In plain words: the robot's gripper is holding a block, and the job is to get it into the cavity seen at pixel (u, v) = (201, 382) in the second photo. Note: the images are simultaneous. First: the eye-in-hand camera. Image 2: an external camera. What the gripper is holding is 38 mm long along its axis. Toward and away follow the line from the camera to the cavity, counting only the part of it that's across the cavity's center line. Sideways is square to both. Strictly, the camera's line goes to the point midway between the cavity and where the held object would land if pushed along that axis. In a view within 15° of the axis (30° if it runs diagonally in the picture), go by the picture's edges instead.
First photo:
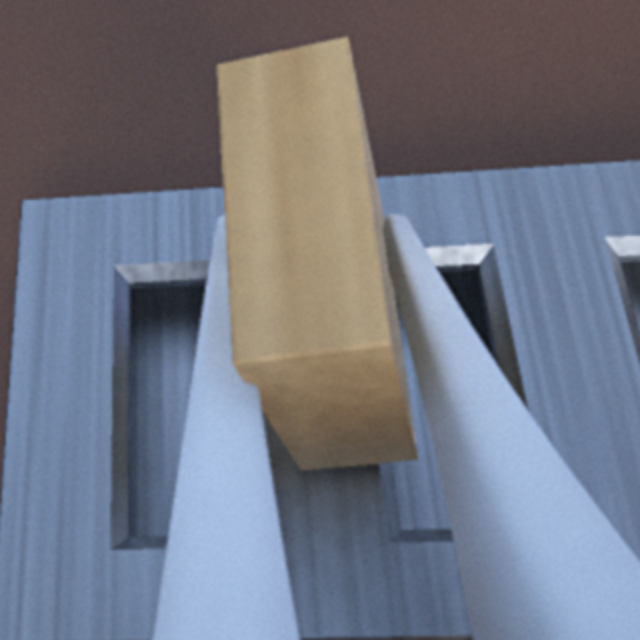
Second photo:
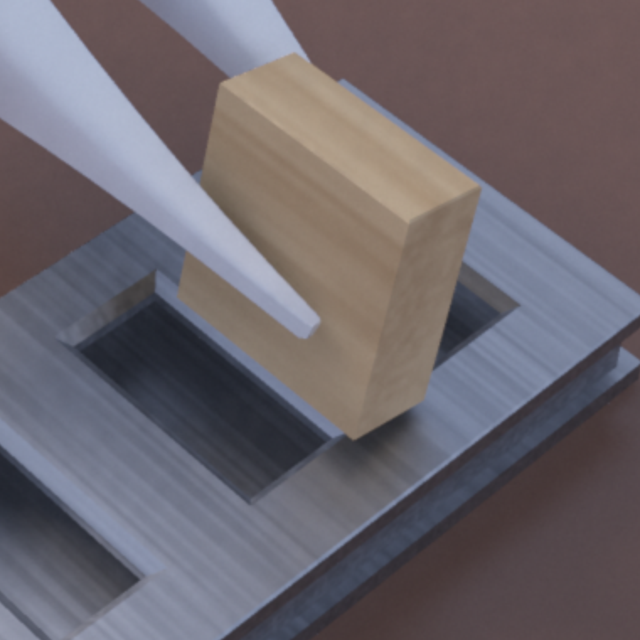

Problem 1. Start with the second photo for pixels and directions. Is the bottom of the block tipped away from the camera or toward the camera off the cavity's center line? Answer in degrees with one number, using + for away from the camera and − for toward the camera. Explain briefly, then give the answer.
Bottom at (298, 350)
30 mm back along its center line: (338, 182)
If it were straight, that would be at (308, 202)
The difference has a component of 23.6 px away from the camera
At about 5.31 px/mm, that's 23.6 / 5.31 = 4.4 mm
Its rear end leans asin(4.4 / 30) = 8° that way, so its bottom points toward the camera
So: -8
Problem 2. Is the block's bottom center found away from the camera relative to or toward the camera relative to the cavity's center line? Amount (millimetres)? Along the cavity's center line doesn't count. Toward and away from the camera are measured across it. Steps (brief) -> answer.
The second photo: bottom at (298, 350), cavity at (201, 382)
The first photo: bottom at (344, 334), cavity at (445, 382)
Let g be the gap along the axis, d the offset away from the second photo's camera, and s the offset to the right in the second photo
s ≈ 13.5 mm
In the second photo it looks 4.9 mm out along the axis: 0.65 g + 0.76 d - 0.02 s = 4.9
In the first photo it looks 0.3 mm out along the axis: 0.4 g - 0.89 d + 0.24 s = 0.3
Solving: g = 2.7 mm, d = 4.5 mm
So: away, 4.5 mm
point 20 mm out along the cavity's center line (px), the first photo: (474, 319)
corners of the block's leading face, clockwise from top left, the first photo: (281, 228), (382, 211), (418, 460), (301, 471)
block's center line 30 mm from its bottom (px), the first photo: (307, 228)
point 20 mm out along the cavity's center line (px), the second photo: (204, 286)
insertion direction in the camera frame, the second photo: [-0.06, 0.73, 0.68]
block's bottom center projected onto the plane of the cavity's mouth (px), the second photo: (297, 362)
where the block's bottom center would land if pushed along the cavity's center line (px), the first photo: (342, 342)
